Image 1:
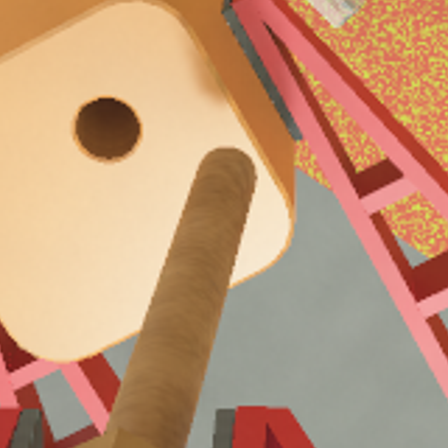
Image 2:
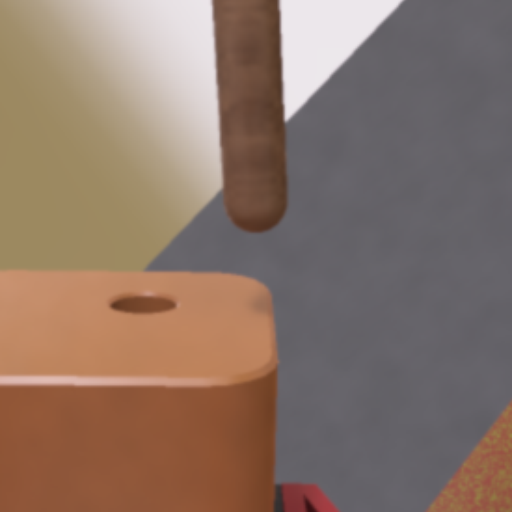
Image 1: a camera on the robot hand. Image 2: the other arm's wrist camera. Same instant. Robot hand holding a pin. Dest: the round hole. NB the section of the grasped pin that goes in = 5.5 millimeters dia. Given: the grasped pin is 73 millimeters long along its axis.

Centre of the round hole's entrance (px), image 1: (107, 129)
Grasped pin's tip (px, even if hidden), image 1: (230, 166)
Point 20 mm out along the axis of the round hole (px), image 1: (85, 205)
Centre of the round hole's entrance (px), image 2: (143, 302)
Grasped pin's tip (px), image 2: (257, 231)
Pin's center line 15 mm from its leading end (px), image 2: (248, 48)
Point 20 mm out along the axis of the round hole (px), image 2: (139, 79)
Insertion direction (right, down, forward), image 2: [-0.01, 0.91, 0.40]
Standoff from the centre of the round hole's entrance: 8.4 mm
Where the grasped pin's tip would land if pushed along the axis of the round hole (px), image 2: (255, 324)
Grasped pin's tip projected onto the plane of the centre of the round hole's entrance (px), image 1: (233, 136)
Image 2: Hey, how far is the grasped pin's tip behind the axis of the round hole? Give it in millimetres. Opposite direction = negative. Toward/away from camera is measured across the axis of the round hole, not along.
-6.5
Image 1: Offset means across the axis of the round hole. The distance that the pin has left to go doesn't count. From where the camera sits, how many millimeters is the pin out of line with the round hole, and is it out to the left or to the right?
11.9 mm, to the right
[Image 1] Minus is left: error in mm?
11.9 mm
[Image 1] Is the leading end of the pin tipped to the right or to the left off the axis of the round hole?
Right
